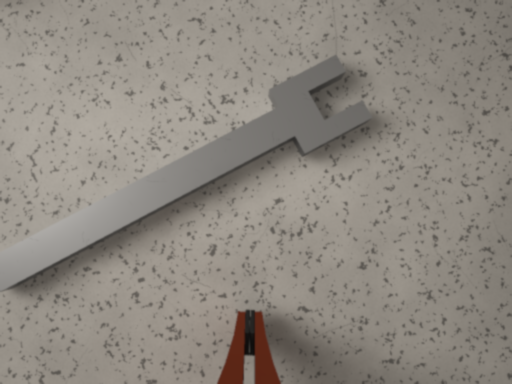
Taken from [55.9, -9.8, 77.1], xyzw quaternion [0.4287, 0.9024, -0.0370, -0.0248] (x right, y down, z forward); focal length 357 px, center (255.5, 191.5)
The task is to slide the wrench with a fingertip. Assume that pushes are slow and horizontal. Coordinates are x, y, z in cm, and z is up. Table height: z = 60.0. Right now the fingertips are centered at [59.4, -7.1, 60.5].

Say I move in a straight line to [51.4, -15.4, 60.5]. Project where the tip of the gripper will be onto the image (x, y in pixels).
[220, 76]

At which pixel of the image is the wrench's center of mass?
[193, 172]

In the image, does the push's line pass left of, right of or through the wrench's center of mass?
Right of it

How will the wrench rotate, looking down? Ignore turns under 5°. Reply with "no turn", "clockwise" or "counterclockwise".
counterclockwise

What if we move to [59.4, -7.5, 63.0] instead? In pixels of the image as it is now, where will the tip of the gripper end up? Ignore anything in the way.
[240, 330]
